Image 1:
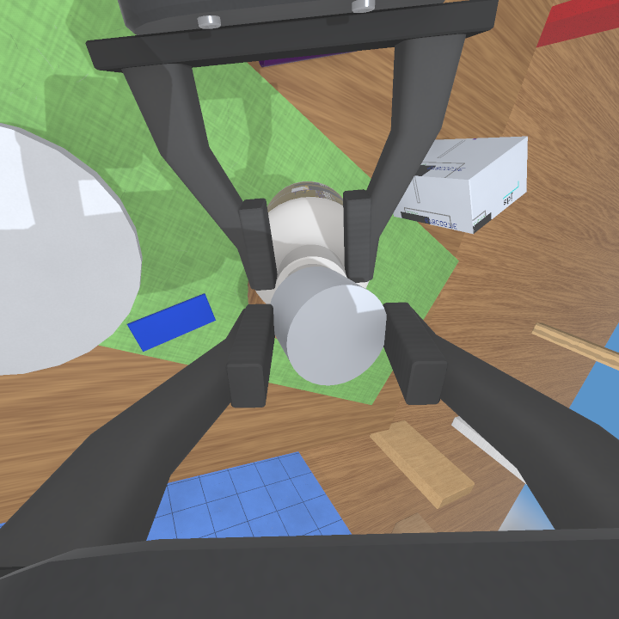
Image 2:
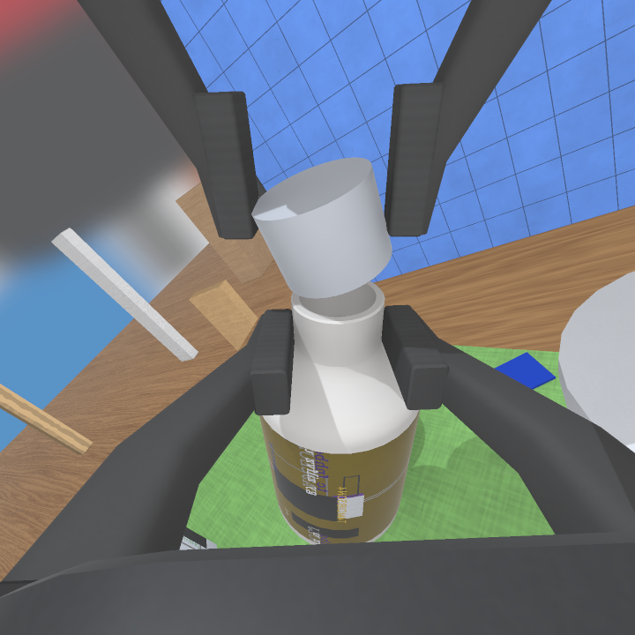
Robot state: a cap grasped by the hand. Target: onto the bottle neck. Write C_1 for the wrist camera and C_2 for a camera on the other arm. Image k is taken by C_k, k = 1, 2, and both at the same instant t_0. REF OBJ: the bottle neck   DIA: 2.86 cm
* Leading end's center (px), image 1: (312, 310)
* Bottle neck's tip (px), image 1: (312, 293)
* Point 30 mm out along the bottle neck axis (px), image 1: (315, 334)
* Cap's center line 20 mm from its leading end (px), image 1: (334, 332)
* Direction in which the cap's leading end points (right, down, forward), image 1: [-0.32, -0.34, 0.88]
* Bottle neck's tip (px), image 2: (337, 295)
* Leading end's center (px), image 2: (337, 263)
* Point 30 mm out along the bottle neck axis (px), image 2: (337, 193)
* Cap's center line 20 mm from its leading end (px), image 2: (314, 200)
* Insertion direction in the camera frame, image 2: [0.04, 0.82, 0.57]
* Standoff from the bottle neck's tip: 9.4 mm
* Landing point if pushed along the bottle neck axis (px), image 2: (337, 290)
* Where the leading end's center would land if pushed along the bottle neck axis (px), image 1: (312, 299)
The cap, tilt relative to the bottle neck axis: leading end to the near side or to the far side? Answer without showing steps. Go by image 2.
Far side
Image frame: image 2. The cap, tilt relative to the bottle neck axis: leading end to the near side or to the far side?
Far side
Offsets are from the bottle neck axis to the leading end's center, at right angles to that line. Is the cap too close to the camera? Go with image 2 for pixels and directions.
No.
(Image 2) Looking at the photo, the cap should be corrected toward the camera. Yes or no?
Yes
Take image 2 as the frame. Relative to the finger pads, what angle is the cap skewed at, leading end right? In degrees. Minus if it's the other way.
18
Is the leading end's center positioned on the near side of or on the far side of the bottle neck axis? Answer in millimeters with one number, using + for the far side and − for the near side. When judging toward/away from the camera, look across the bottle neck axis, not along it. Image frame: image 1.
2.6
